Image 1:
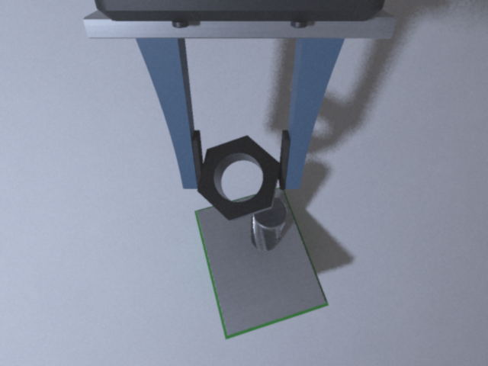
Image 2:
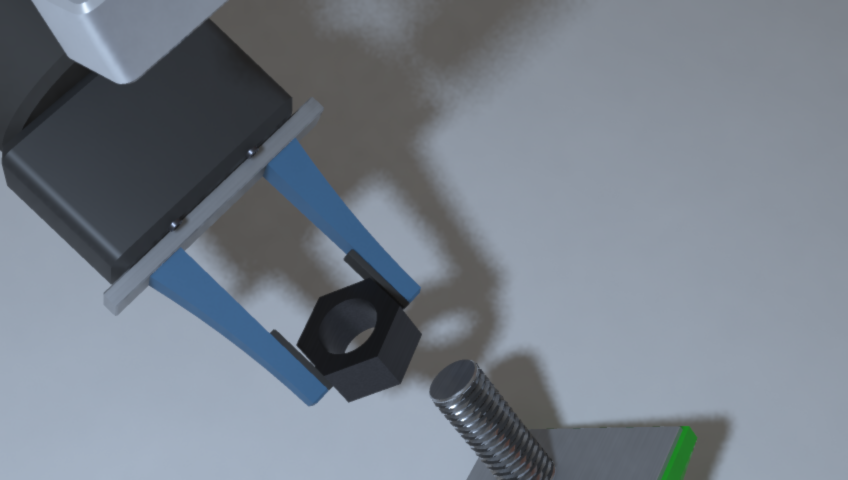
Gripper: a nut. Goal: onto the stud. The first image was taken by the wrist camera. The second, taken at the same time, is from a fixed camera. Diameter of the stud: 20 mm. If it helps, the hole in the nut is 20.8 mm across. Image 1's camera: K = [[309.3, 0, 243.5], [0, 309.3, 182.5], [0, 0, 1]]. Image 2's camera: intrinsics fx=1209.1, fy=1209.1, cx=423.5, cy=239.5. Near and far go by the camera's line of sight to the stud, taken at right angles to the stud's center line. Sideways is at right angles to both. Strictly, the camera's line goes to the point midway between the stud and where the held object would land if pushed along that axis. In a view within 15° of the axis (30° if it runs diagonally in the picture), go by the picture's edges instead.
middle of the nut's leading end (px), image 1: (242, 182)
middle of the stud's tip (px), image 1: (269, 211)
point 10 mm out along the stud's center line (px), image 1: (271, 204)
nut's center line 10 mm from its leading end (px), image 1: (240, 179)
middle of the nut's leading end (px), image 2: (371, 353)
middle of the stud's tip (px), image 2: (452, 379)
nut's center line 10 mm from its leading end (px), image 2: (357, 337)
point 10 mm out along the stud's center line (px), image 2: (435, 359)
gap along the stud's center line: 26.5 mm
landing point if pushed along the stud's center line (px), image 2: (416, 407)
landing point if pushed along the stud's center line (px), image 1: (243, 202)
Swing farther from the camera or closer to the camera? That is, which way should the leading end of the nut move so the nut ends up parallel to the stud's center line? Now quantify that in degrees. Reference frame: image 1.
19 deg closer
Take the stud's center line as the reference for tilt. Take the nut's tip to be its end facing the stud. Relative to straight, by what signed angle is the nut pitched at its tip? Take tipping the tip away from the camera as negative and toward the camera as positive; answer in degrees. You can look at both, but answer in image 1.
-19°
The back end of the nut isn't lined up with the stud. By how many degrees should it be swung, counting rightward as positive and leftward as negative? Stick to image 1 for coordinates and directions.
+4°
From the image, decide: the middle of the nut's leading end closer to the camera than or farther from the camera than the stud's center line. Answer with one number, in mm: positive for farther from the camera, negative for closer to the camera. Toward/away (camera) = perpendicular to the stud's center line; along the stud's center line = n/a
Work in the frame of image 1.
3.9
